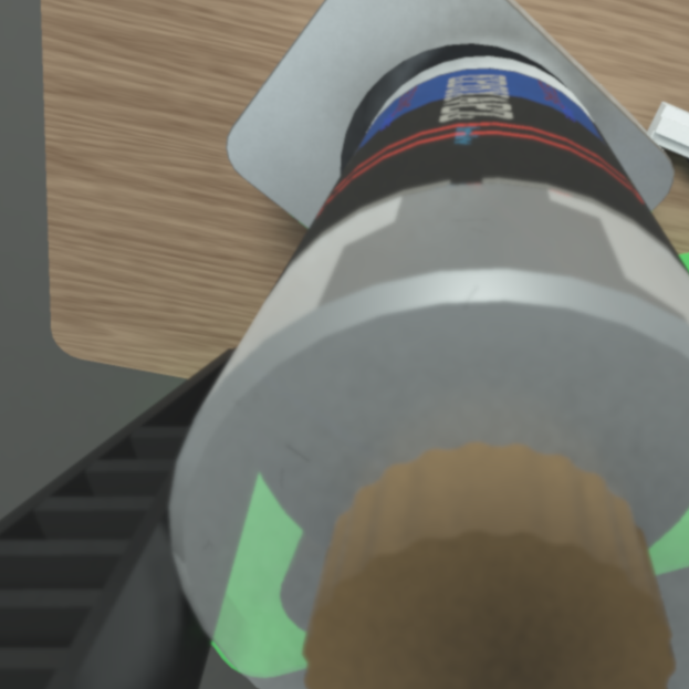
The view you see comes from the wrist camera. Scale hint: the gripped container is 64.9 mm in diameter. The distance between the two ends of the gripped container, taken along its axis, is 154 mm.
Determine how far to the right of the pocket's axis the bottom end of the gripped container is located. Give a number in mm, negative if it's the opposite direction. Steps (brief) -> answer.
Leading end at (482, 185), pocket at (469, 180)
Gap along the axis ≈ 2.7 mm
Pushed straight in, it lands at (482, 182)
Its miss has a component of 13.3 px to the right
Scale that way ≈ 3.75 px/mm
Offset = 13.3 / 3.75 = 3.5 mm
Final answer: 3.5
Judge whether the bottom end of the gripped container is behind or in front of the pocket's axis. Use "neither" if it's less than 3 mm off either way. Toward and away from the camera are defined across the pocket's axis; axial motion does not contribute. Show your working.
Leading end at (482, 185), pocket at (469, 180)
Gap along the axis ≈ 2.7 mm
Pushed straight in, it lands at (482, 182)
Its miss has a component of 1.6 px away from the viewer
Scale that way ≈ 3.68 px/mm
Offset = 1.6 / 3.68 = 0.4 mm
Final answer: neither
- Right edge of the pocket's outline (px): (598, 182)
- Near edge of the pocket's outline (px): (471, 43)
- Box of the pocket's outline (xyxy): [340, 43, 598, 298]
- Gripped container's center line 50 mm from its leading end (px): (483, 252)
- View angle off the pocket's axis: 16°
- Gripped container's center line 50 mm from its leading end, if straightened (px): (483, 252)
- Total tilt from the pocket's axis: 0°
